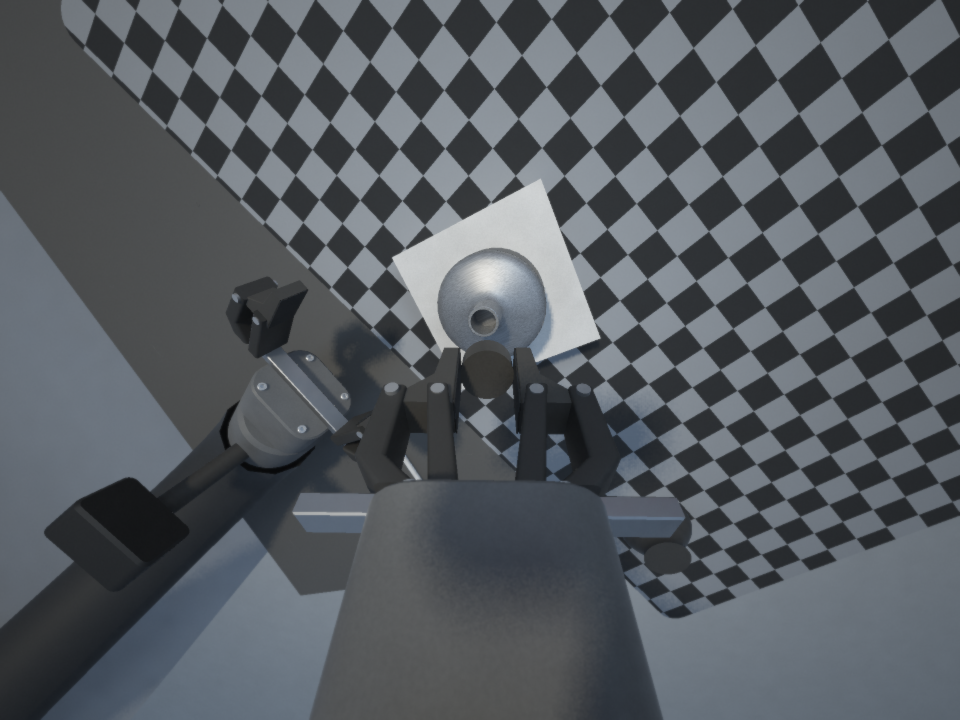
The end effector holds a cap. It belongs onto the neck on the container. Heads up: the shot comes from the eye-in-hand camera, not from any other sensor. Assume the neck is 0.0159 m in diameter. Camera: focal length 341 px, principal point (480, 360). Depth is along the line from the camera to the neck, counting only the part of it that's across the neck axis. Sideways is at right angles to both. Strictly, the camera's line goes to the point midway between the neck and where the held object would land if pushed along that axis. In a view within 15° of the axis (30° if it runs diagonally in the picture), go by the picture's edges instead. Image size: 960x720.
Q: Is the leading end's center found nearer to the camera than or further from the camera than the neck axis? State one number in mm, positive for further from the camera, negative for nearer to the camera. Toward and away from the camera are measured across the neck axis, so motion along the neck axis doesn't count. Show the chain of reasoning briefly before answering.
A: Leading end at (487, 363), neck at (483, 322)
Gap along the axis ≈ 32.4 mm
Pushed straight on, it lands at (495, 339)
Its miss has a component of 11.2 px further from the camera
Scale that way ≈ 1.89 px/mm
Offset = 11.2 / 1.89 = 5.9 mm
So: 5.9

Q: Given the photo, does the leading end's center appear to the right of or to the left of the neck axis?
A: right

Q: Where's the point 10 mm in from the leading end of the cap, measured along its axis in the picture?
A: (487, 372)

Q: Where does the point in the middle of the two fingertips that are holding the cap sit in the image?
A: (487, 363)

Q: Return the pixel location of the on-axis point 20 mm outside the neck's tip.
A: (477, 333)

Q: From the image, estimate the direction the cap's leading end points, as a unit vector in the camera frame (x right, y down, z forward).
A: [0.02, -0.38, 0.92]

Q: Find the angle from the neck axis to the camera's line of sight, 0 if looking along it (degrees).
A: 17°

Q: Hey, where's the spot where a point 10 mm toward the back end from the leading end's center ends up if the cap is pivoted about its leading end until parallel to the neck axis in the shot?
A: (483, 372)

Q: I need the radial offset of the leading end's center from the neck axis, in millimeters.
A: 10.8 mm
